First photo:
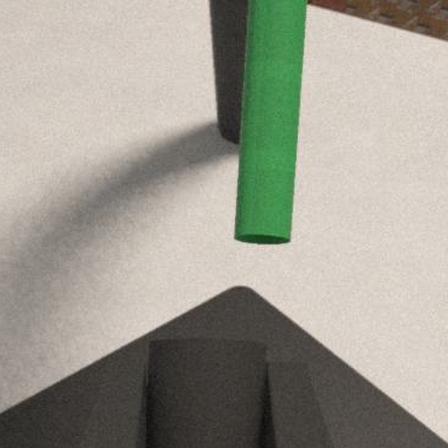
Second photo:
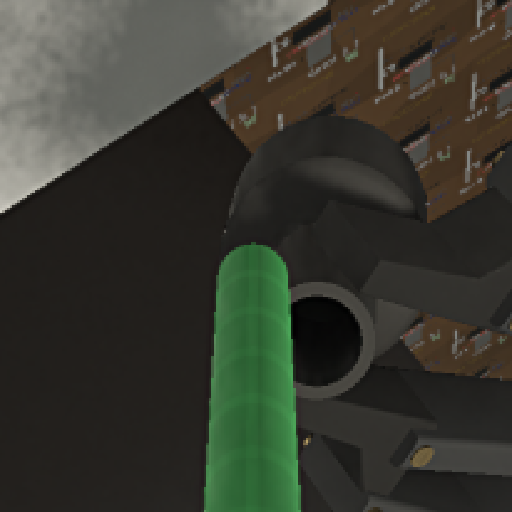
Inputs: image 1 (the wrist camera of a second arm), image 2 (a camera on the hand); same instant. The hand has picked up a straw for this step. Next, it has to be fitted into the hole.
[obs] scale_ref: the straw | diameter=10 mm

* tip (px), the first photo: [262, 239]
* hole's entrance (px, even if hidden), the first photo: [207, 344]
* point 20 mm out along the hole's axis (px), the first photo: [211, 215]
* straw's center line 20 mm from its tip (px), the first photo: [270, 122]
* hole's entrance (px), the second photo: [316, 342]
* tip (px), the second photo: [252, 280]
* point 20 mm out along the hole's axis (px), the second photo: [311, 390]
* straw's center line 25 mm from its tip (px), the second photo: [252, 343]
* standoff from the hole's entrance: 20.0 mm
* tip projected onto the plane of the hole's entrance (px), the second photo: [261, 237]
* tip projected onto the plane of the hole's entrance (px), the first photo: [259, 353]

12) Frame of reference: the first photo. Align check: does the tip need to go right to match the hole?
no

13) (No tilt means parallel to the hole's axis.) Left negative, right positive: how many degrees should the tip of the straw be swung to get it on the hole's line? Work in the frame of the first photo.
2°

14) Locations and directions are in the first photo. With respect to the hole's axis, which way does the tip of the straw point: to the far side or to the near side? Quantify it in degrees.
far side, 3 deg

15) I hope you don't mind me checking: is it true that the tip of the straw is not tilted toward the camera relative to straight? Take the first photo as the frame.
Yes

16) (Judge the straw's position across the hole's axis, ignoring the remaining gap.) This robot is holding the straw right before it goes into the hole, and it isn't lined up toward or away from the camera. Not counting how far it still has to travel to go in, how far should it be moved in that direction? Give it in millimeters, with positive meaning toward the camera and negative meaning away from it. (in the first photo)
+15.9 mm
